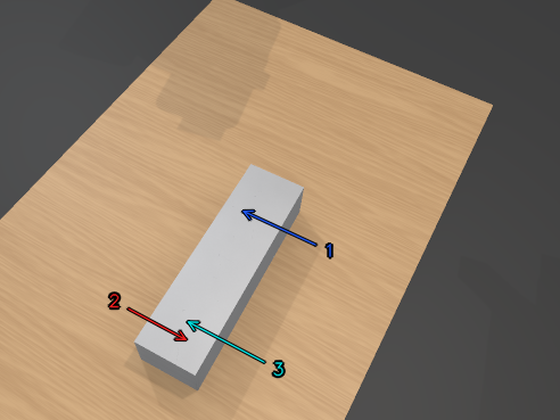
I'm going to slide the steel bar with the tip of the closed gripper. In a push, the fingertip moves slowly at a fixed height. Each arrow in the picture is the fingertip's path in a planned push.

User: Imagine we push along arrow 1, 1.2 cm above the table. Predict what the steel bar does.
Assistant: It slides, and turns counterclockwise by about 25° (seen from above).

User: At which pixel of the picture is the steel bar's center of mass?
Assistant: [226, 269]

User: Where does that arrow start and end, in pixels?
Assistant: From [315, 244] to [243, 211]
